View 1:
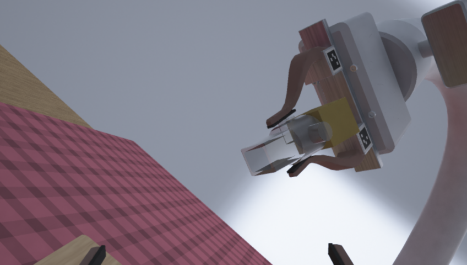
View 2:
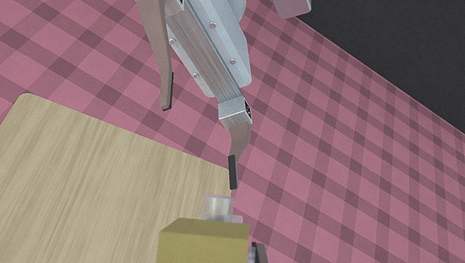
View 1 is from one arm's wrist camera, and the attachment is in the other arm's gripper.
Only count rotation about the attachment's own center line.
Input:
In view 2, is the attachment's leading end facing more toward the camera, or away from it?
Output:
Away
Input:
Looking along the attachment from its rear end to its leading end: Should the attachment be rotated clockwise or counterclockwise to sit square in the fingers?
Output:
Counterclockwise
